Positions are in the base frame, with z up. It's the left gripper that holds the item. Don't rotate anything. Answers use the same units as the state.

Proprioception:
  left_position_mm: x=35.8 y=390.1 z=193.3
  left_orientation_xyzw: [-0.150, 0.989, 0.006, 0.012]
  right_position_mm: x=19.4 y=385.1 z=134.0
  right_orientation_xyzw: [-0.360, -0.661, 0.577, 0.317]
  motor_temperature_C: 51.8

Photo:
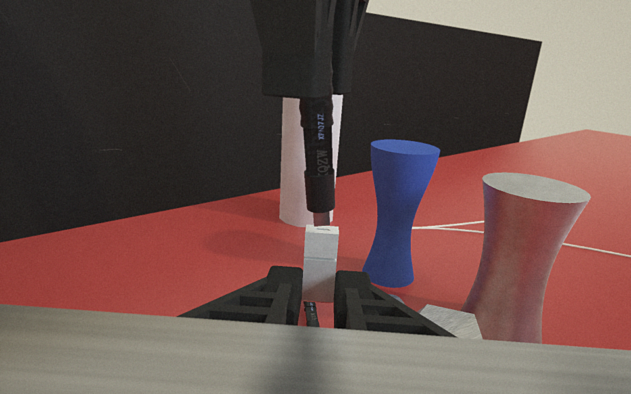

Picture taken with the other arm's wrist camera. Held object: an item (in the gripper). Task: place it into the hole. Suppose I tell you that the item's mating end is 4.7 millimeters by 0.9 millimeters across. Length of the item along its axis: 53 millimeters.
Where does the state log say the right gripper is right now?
x=19.4 y=385.1 z=134.0
